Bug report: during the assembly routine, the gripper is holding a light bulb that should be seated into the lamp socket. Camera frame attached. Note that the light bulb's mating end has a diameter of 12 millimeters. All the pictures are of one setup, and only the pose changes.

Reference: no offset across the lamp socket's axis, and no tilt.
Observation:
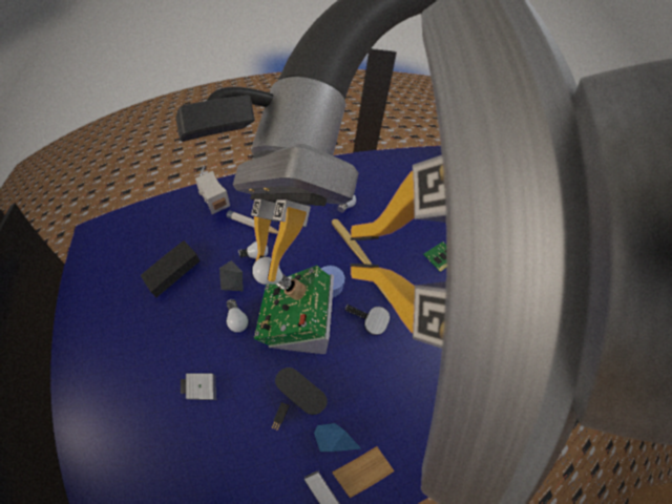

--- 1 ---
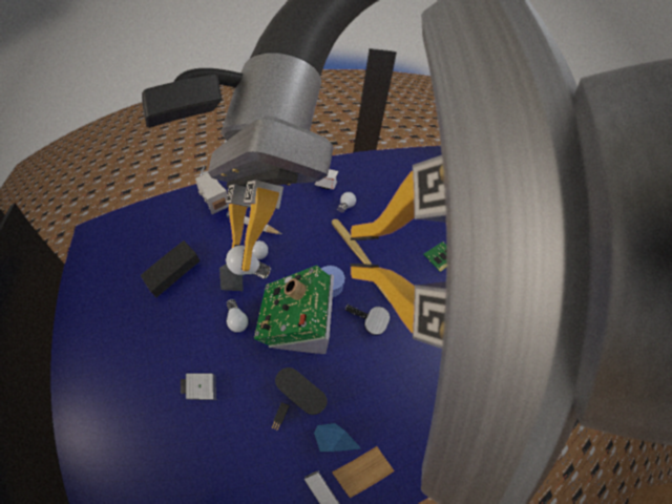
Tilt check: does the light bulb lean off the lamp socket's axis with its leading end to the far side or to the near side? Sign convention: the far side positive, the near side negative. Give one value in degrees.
-3

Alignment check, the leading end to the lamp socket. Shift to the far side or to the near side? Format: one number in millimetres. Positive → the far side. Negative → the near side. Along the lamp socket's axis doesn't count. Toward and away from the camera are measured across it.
6
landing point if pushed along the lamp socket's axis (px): (292, 289)
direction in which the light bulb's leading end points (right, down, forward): [0.69, 0.42, 0.59]

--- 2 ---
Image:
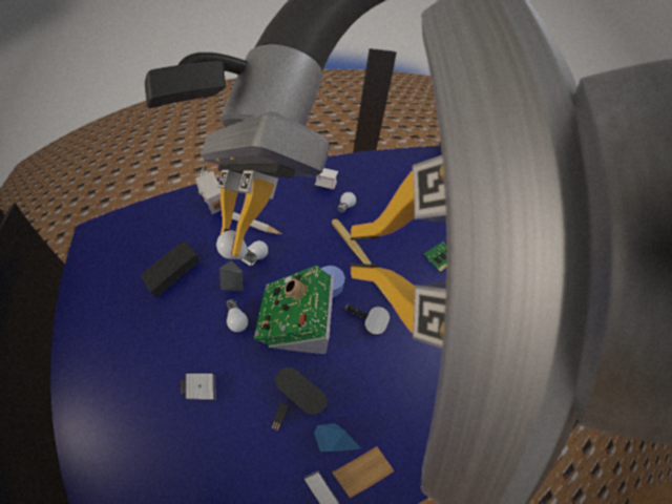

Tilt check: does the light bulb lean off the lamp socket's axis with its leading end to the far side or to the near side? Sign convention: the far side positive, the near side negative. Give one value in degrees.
2

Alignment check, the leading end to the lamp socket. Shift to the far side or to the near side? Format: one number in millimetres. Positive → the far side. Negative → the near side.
-10
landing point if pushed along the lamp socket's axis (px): (286, 282)
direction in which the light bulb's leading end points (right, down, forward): [0.58, 0.51, 0.63]

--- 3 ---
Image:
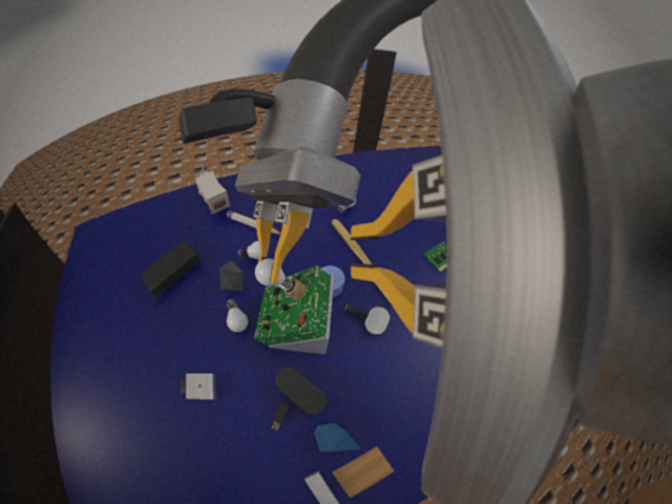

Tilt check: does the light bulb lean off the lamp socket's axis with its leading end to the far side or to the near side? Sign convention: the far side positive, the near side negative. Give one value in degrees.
0

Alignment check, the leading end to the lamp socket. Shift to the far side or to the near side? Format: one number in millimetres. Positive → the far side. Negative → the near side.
0
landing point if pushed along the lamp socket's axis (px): (290, 286)
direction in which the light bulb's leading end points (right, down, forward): [0.60, 0.52, 0.61]

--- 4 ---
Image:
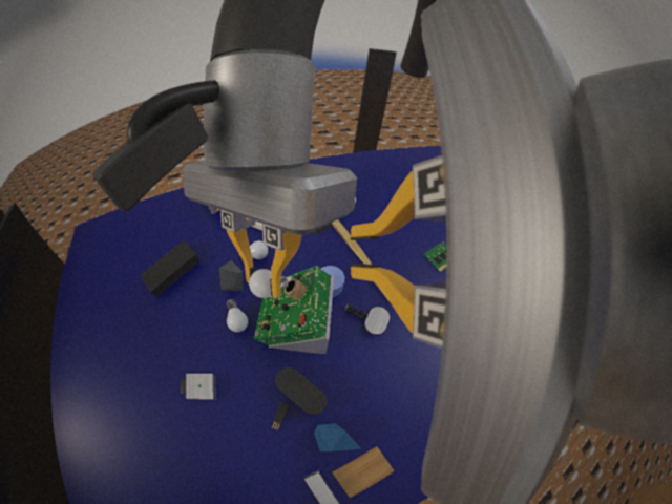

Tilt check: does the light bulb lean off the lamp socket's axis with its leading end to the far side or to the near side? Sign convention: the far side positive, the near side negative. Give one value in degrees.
25

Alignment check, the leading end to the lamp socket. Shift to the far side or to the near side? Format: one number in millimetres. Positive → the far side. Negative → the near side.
5
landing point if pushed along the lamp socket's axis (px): (292, 288)
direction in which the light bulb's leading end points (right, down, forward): [0.46, 0.05, 0.89]

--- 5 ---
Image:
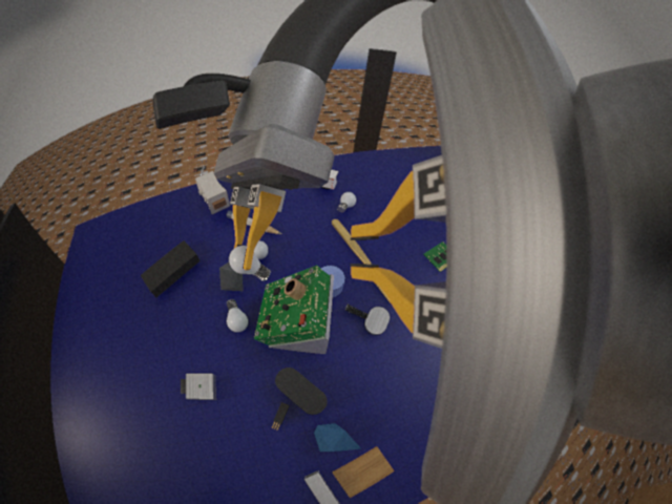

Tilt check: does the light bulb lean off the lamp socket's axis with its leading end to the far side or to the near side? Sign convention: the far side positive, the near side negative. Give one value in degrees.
-7

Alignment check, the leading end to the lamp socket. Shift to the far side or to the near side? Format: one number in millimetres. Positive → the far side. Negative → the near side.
0
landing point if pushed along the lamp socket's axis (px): (288, 289)
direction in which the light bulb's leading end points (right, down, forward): [0.67, 0.54, 0.51]

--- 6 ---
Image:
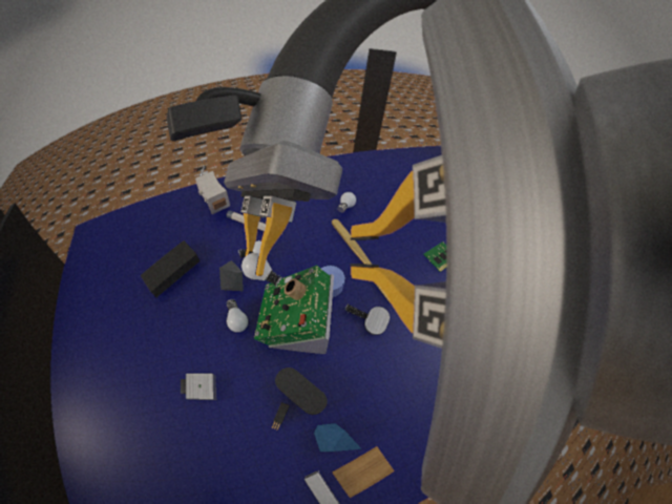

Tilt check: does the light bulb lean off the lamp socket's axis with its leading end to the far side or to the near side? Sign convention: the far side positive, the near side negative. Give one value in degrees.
-34

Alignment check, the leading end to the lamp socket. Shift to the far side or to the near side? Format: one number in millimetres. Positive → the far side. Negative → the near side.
4
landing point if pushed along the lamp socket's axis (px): (291, 289)
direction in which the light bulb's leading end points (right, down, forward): [0.83, 0.55, 0.08]
